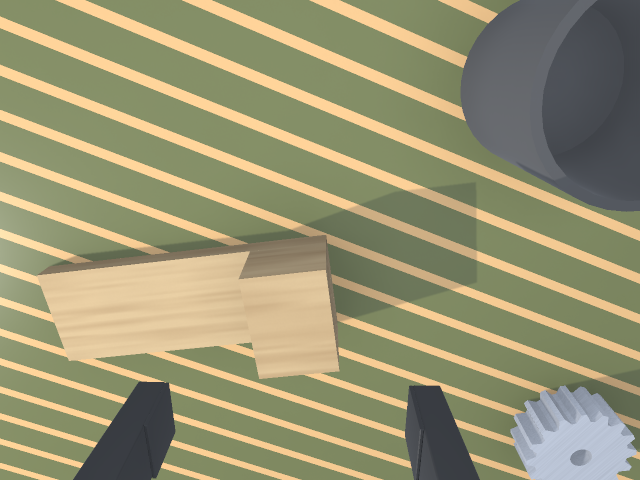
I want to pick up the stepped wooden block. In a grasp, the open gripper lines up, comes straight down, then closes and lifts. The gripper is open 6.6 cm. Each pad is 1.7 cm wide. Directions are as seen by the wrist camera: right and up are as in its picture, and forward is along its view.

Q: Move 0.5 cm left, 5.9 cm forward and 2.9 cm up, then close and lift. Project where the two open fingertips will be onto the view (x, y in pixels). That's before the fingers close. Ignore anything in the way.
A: [205, 284] and [366, 286]

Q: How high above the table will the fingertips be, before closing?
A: 4.7 cm

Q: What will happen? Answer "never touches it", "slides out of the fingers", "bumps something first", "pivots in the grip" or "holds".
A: never touches it

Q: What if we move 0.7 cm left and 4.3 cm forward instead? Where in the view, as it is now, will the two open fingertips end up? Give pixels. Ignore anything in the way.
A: [190, 365] and [365, 367]

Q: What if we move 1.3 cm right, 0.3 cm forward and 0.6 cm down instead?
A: [222, 425] and [451, 428]

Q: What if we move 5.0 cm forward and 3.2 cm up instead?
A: [213, 277] and [382, 279]

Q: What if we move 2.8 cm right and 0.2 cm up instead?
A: [270, 398] and [505, 401]

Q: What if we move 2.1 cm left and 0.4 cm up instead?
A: [96, 391] and [330, 394]

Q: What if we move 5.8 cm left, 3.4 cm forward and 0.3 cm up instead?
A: [40, 365] and [225, 367]

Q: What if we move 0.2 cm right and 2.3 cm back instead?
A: [147, 443] and [433, 448]

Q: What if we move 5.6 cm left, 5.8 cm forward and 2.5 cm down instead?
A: [79, 417] and [240, 419]
